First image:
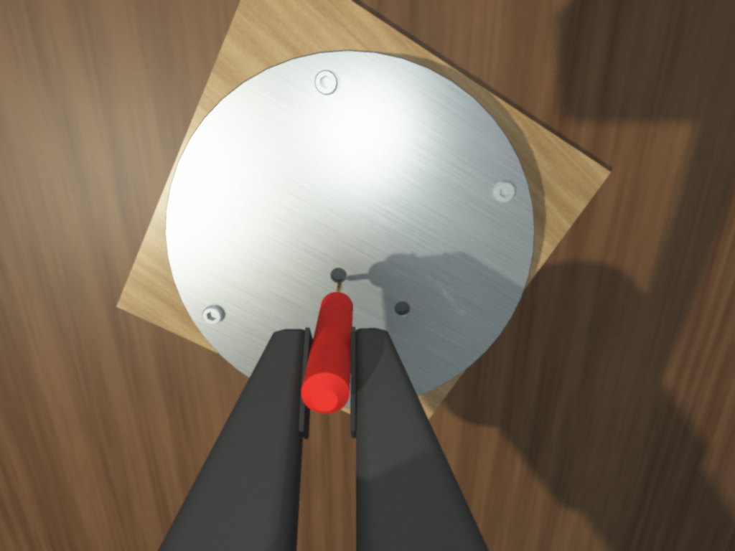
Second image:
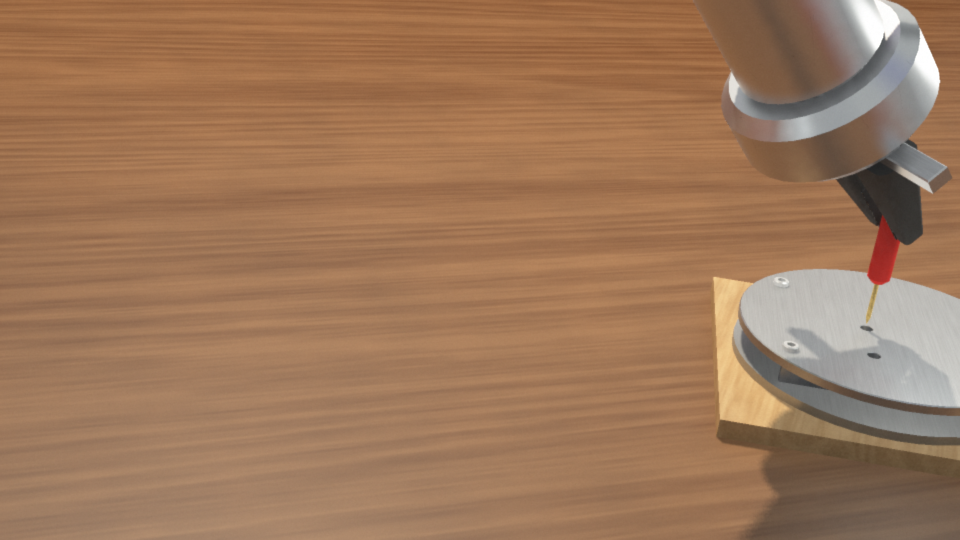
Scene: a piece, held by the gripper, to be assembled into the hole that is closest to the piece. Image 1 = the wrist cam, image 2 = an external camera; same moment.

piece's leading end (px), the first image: [340, 281]
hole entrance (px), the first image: [338, 275]
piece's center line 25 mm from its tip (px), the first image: [335, 315]
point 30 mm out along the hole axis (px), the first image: [332, 316]
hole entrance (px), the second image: [866, 328]
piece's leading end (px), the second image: [866, 323]
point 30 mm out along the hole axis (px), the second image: [885, 256]
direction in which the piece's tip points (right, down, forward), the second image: [-0.12, 0.90, 0.41]
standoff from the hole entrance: 2.3 mm
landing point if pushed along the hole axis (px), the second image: [865, 328]
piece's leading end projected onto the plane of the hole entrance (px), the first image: [340, 279]
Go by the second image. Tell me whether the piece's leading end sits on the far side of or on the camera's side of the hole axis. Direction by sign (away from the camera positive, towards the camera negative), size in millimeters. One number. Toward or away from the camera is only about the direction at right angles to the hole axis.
-1.2
